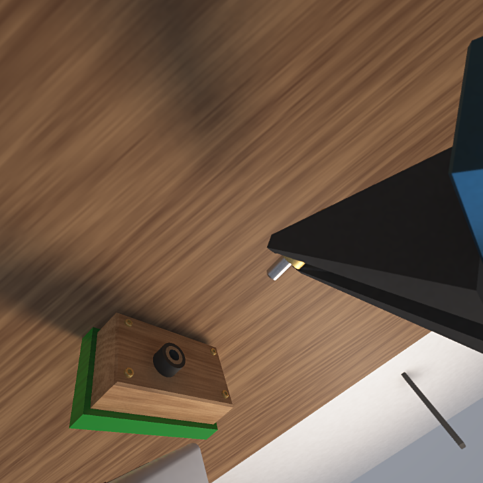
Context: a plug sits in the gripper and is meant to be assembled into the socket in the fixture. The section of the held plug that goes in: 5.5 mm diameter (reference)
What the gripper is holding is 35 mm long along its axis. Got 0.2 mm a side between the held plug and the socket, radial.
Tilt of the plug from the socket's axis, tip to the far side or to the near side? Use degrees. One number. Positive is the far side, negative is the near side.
3.6
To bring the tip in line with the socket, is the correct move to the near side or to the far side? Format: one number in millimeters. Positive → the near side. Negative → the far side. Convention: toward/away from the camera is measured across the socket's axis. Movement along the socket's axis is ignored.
-3.4
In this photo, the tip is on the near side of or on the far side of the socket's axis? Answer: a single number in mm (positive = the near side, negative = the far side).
3.4
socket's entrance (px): (174, 355)
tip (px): (270, 276)
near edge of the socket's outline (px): (171, 357)
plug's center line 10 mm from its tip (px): (286, 259)
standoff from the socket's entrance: 59.9 mm
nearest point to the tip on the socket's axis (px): (264, 268)
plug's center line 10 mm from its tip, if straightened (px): (287, 259)
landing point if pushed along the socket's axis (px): (176, 365)
